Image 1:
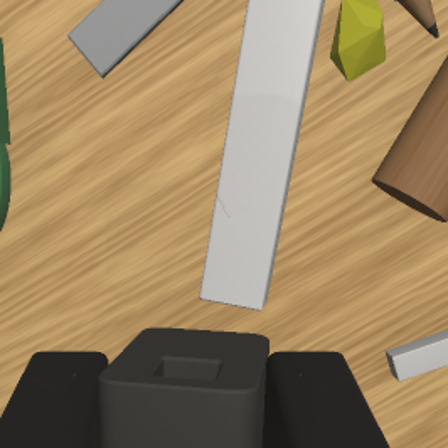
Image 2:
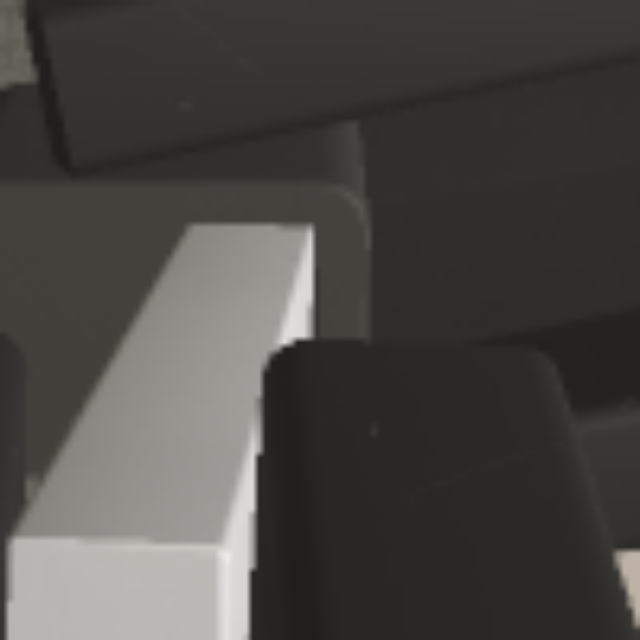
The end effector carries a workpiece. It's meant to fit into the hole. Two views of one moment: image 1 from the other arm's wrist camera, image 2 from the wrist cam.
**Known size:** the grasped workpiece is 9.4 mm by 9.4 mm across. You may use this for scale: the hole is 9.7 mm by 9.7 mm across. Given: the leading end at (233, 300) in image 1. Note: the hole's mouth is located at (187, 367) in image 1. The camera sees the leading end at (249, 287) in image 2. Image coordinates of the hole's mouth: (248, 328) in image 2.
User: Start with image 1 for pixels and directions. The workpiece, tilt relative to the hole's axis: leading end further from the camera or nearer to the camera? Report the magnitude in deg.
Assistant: Nearer, 2°

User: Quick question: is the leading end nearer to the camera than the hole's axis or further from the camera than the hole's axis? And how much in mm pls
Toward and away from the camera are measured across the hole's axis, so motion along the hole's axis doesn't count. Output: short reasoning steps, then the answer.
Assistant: Image 1: leading end at (233, 300), hole at (187, 367)
Image 2: leading end at (249, 287), hole at (248, 328)
Let g be the gap along the axis, d the offset away from image 1's camera, and s the offset to the right in image 1
s ≈ 6.8 mm
In image 1 it looks 10.2 mm out along the axis: 0.95 g + 0.3 d - 0.01 s = 10.2
In image 2 it looks -0.1 mm across the axis (right is positive): -0.98 d - 0.17 s = -0.1
Solving: g = 11.1 mm, d = -1.1 mm
=> Nearer, 1.1 mm

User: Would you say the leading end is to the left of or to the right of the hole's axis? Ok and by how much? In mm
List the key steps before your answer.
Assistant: Leading end at (233, 300), hole at (187, 367)
Gap along the axis ≈ 11.1 mm
Pushed straight in, it lands at (230, 371)
Its miss has a component of 43.8 px to the right
Scale that way ≈ 6.4 px/mm
Offset = 43.8 / 6.4 = 6.8 mm
=> Right, 6.8 mm

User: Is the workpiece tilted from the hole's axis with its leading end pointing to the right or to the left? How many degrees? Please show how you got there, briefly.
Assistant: Leading end at (233, 300)
30 mm back along its center line: (272, 88)
If it were straight, that would be at (243, 84)
The difference has a component of 29.2 px to the right
At about 7.3 px/mm, that's 29.2 / 7.3 = 4.0 mm
Its back end leans asin(4.0 / 30) = 8° that way, so its leading end points to the left
=> Left, 8°
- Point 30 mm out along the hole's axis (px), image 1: (191, 168)
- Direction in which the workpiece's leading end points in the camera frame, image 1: [-0.16, 0.95, 0.28]
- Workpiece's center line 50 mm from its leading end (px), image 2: (190, 444)
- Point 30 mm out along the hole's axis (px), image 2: (242, 467)
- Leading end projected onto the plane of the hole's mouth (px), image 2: (251, 244)
